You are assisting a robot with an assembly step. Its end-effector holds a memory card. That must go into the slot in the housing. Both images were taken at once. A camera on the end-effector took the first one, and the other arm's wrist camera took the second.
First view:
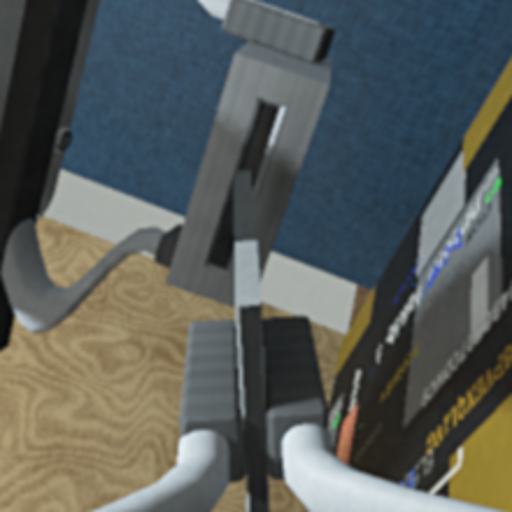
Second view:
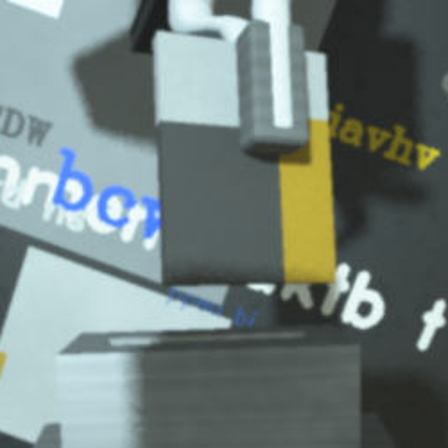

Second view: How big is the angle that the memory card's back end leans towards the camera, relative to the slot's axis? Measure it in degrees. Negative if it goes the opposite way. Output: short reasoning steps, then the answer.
If it were straight, the memory card would be seen about 84° from end-on
It's seen about 93° from end-on
Its back end leans 93 - 84 = 9° farther from the camera, so its leading end points closer to the camera
Answer: -9
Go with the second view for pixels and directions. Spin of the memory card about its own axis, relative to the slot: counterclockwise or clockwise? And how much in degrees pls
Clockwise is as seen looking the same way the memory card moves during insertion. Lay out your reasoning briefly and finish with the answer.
Across its leading end, its midline runs from (163,286) to (332,283)
Matched to the slot, that would run from (161,288) to (344,281)
So it's rolled about 20° counterclockwise
Answer: Counterclockwise, 20 degrees
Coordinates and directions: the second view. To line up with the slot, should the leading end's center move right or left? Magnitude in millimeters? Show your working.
Leading end at (252,284), slot at (206,338)
Gap along the axis ≈ 6.2 mm
Pushed straight in, it lands at (253,331)
Its miss has a component of 47.2 px right
Scale that way ≈ 7.76 px/mm
Offset = 47.2 / 7.76 = 6.1 mm
Answer: Left, 6.1 mm
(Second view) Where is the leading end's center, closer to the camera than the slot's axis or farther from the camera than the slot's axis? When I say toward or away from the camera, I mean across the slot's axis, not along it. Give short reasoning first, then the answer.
The second view: leading end at (252,284), slot at (206,338)
The first view: leading end at (246,256), slot at (242,190)
Let g be the gap along the axis, d the offset away from the second view's camera, and s the offset to the right in the second view
s ≈ 6.1 mm
In the second view it looks 6.8 mm out along the axis: 0.98 g + 0.21 d - 0.01 s = 6.8
In the first view it looks 3.9 mm across the axis (right is positive): 1.0 d + 0.05 s = 3.9
Solving: g = 6.2 mm, d = 3.6 mm
Answer: Farther
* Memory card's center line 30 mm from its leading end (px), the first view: (253,411)
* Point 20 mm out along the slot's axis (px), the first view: (216,249)
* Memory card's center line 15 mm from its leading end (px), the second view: (247,171)
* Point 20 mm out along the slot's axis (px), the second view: (201,177)
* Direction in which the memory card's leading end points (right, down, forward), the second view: [0.04, 1.00, -0.05]
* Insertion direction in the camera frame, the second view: [0.04, 0.99, 0.11]
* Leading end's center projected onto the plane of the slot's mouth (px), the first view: (252,238)
